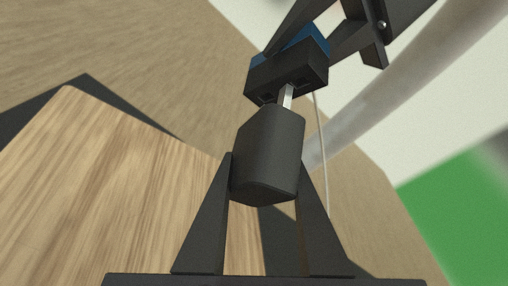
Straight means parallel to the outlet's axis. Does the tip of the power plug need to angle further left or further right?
Further left
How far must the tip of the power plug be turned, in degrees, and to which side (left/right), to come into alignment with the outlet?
2 degrees, left
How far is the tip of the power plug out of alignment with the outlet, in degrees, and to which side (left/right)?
2 degrees, right
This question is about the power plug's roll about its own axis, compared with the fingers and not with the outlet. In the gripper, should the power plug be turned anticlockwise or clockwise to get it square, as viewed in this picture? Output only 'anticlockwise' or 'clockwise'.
anticlockwise
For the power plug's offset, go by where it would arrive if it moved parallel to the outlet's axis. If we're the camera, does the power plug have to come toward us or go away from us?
toward us
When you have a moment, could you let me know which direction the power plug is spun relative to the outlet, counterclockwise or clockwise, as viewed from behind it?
Counterclockwise
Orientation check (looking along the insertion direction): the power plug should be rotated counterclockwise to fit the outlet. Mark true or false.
False
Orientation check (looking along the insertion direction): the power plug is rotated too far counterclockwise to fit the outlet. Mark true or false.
True
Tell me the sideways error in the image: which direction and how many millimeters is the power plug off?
Left, 3 mm
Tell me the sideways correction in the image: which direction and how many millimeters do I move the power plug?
Right, 3 mm
